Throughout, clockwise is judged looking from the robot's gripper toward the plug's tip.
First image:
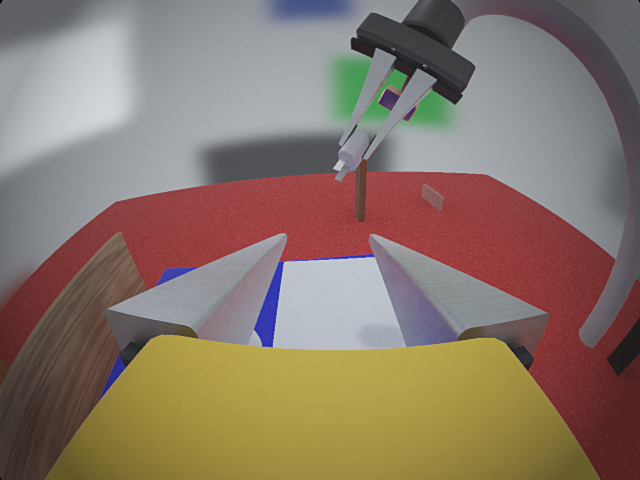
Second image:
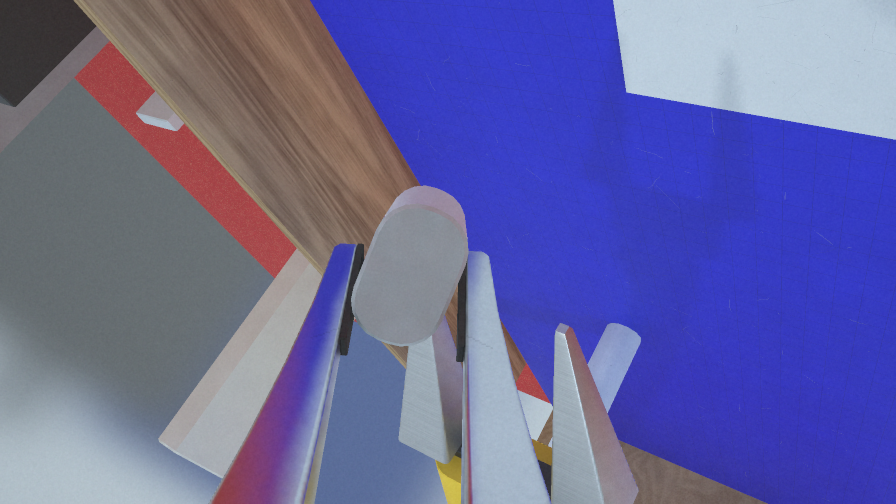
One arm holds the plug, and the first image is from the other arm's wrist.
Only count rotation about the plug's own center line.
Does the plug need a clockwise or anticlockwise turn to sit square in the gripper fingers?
anticlockwise

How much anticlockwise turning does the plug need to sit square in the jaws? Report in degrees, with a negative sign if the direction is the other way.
19
